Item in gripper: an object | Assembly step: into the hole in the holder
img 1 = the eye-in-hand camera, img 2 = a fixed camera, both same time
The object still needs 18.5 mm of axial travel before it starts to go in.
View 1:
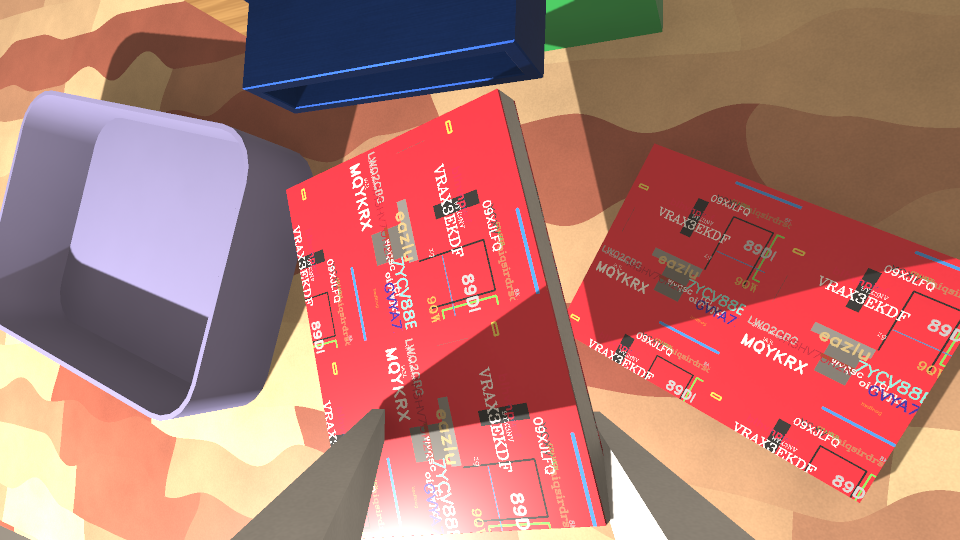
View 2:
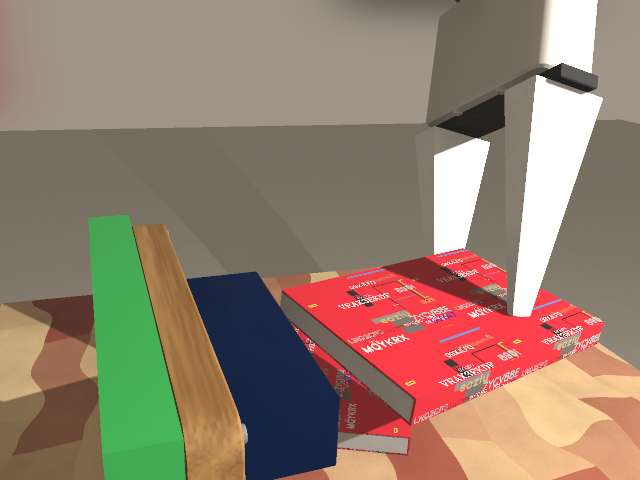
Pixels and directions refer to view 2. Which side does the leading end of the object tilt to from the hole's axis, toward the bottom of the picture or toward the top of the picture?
down

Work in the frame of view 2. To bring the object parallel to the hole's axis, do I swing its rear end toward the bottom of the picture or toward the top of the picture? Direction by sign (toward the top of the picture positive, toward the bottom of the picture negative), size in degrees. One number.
-7

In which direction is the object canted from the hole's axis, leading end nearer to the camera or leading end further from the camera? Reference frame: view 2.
nearer
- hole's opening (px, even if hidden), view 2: (290, 352)

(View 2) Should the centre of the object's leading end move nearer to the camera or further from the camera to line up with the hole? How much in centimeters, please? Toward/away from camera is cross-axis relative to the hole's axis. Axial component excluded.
nearer, 0.28 cm

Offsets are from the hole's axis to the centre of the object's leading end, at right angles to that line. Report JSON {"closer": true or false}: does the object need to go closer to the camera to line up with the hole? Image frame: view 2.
{"closer": true}
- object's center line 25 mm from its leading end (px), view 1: (407, 229)
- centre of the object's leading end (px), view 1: (391, 148)
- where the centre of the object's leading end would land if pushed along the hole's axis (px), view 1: (394, 87)
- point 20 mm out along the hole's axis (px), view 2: (344, 343)
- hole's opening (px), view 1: (384, 84)
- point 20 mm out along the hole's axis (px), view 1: (380, 151)

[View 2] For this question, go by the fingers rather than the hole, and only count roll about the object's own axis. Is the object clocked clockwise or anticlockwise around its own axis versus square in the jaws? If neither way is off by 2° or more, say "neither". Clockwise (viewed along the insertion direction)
anticlockwise
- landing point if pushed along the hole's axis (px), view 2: (289, 358)

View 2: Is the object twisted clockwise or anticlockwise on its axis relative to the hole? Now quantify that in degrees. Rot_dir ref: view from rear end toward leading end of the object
anticlockwise, 4°
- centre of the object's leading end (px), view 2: (338, 350)

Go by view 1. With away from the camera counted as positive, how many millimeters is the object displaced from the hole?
1.9 mm

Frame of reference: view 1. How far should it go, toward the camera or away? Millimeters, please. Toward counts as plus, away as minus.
+1.9 mm
